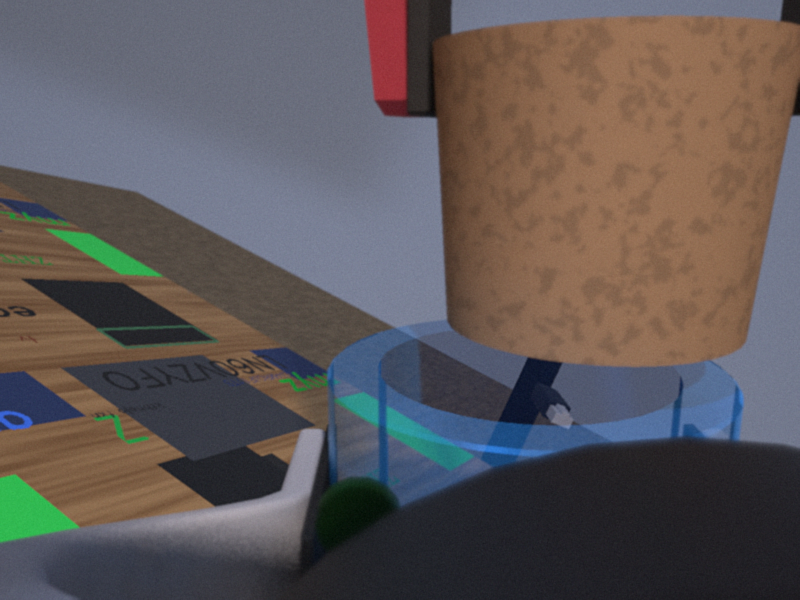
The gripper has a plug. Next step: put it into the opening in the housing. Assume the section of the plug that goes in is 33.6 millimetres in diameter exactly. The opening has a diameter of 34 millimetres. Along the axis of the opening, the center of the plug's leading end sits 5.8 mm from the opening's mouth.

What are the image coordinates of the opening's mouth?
(525, 366)

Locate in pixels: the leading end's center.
(589, 321)

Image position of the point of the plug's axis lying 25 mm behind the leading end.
(605, 86)

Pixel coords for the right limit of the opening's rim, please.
(681, 377)

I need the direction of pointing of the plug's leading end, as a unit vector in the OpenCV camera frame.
[0.00, 0.97, 0.24]

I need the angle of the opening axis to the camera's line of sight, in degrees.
72°

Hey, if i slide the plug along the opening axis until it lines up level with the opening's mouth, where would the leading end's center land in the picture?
(585, 370)

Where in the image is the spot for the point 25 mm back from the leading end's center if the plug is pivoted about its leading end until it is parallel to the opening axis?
(605, 86)

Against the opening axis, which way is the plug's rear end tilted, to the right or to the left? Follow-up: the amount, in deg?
0°

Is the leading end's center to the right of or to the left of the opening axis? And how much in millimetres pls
Right, 7 mm

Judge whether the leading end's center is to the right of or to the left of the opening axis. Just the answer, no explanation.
Right

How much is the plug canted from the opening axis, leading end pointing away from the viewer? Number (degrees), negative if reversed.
0
